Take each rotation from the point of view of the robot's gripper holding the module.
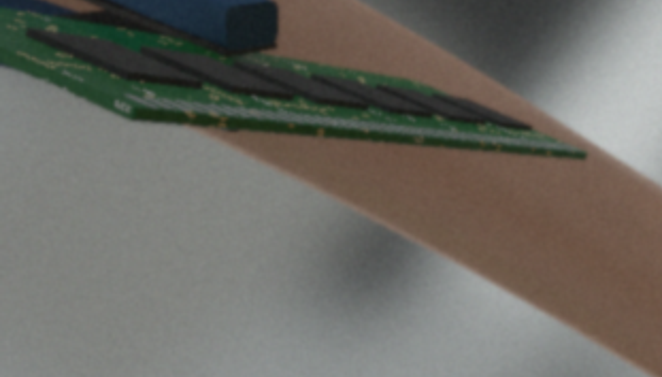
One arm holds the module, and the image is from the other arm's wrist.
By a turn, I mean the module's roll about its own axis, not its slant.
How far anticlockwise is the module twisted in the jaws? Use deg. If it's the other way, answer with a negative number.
16
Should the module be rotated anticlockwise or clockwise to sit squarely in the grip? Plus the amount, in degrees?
Clockwise, 16°
